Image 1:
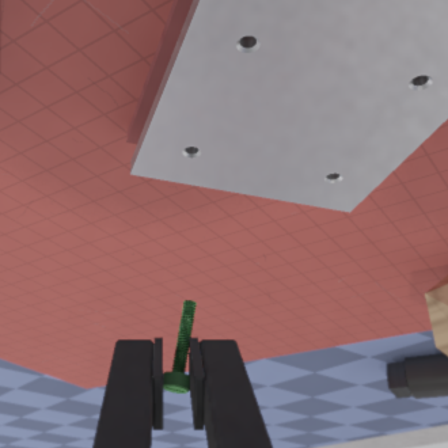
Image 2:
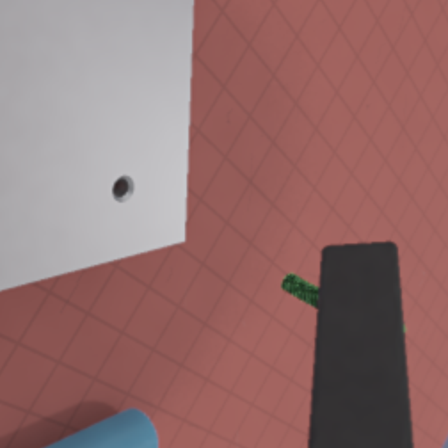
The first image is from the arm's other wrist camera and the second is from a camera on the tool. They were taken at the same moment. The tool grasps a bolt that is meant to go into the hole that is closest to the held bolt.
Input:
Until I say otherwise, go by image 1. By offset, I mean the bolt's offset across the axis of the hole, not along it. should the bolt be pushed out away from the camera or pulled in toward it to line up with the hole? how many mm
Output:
pushed out away from the camera, 6.1 mm
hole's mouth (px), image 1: (191, 152)
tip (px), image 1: (190, 302)
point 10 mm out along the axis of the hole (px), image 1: (191, 185)
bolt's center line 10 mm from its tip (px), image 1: (182, 346)
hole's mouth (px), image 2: (123, 188)
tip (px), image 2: (287, 281)
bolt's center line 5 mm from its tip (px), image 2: (313, 296)
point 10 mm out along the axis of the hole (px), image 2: (161, 203)
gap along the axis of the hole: 43.9 mm
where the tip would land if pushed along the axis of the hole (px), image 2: (95, 202)
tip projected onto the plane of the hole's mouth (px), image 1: (192, 138)
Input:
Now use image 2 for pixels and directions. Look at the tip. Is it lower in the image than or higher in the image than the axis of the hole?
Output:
lower
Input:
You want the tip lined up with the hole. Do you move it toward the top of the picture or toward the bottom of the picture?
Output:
up
